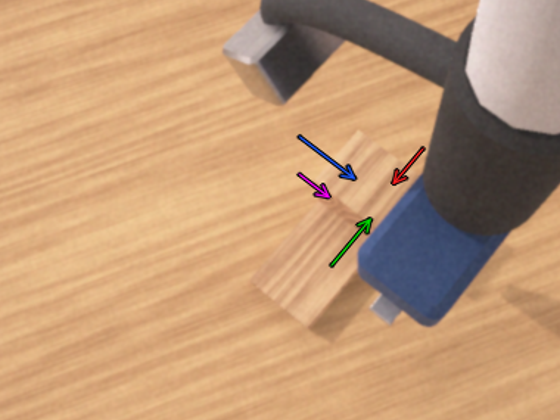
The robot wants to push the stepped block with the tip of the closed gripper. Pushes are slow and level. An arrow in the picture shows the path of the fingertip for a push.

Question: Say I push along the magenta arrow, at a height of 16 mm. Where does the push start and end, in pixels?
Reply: From (299, 174) to (328, 196)

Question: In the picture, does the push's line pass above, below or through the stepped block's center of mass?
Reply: Through it

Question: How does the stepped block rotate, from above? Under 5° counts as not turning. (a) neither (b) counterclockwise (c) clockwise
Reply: a
